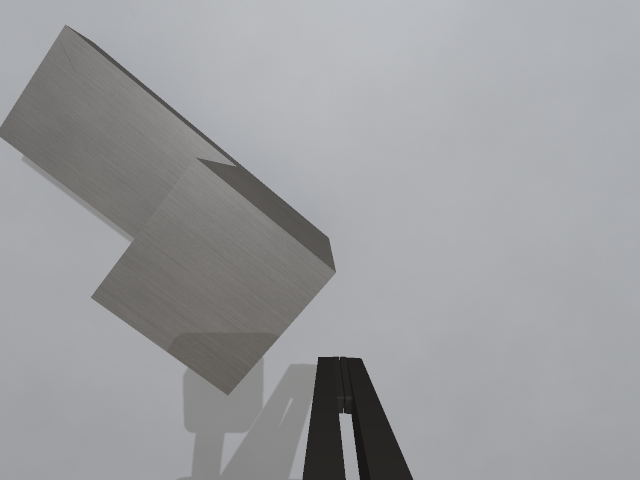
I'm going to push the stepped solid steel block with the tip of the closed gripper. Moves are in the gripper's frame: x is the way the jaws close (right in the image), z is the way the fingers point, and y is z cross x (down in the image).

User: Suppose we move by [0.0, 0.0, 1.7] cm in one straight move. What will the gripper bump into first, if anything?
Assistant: Nothing

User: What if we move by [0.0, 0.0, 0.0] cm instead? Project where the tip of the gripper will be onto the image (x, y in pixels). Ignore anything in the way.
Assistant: [339, 363]

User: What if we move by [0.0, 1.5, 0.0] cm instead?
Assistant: [338, 398]

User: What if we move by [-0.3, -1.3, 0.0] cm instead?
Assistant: [332, 329]

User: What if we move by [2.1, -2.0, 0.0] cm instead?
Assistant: [400, 312]
